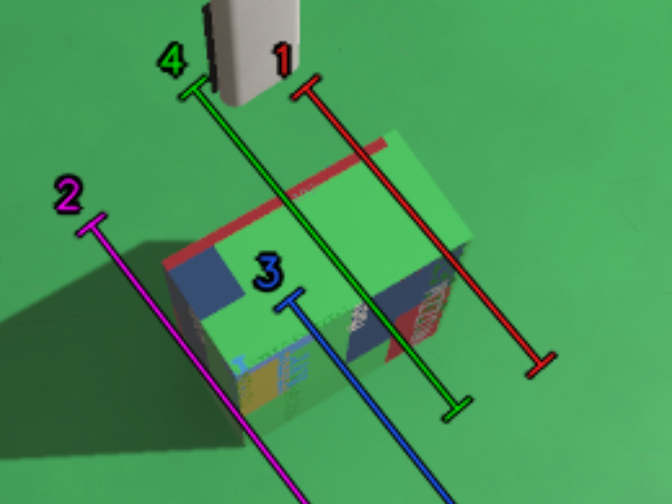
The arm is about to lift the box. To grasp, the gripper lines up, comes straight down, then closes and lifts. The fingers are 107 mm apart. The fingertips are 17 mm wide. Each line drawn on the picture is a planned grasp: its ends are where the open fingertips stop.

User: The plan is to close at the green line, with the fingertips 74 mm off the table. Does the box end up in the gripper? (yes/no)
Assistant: no
